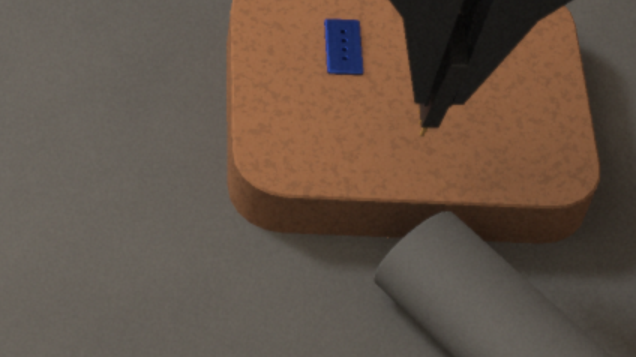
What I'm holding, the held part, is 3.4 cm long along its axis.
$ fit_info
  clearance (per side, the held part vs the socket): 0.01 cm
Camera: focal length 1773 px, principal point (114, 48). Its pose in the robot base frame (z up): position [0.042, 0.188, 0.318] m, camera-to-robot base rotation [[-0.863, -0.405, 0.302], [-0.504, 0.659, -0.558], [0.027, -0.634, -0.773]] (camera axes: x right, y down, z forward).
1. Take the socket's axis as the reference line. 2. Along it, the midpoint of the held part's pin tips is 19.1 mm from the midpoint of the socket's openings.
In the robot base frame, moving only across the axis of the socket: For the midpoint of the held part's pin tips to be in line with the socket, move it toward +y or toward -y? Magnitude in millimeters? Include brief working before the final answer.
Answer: Move to the right ≈ -19.1 mm, along [-0.97, -0.26, 0.00]
Move further from the camera ≈ 30.6 mm, along [0.26, -0.97, 0.00]
y: -19.1 × -0.26 + 30.6 × -0.97 = -24.7 mm
Answer: 24.7 mm -y

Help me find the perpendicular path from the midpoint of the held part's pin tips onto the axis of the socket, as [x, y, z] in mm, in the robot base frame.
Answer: [26.3, -24.7, 0.0]

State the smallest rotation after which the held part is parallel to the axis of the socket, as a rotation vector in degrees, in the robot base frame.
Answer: [9, 7, 0]

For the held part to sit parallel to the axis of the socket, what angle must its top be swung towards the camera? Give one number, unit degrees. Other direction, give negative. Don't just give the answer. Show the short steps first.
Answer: If it were straight, the held part would be seen about 39° from end-on
It's seen about 28° from end-on
Its top leans 39 - 28 = 11° nearer to the camera, so its leading end points further from the camera
Answer: -11

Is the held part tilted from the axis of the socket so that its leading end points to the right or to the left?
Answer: Left

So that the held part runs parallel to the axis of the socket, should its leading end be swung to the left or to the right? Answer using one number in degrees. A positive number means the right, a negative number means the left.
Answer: 4

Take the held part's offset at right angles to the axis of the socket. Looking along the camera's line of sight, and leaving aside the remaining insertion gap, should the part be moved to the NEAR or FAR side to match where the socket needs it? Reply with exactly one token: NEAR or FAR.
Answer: FAR

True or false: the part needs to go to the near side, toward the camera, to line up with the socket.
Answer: False

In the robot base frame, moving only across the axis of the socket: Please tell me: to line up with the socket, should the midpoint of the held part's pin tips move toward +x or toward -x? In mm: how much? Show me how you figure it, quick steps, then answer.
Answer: Move to the right ≈ -19.1 mm, along [-0.97, -0.26, 0.00]
Move further from the camera ≈ 30.6 mm, along [0.26, -0.97, 0.00]
x: -19.1 × -0.97 + 30.6 × 0.26 = 26.5 mm
Answer: 26.5 mm +x

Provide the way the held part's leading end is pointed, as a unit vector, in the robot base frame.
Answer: [0.12, -0.16, -0.98]

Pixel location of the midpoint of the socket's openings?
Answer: (344, 44)

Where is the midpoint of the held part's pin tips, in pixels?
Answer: (420, 117)

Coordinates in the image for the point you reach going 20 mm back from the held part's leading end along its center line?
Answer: (442, 72)

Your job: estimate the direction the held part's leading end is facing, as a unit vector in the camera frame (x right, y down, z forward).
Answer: [-0.05, 0.46, 0.88]

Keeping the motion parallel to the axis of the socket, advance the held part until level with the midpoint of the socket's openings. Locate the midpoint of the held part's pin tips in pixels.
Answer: (406, 172)
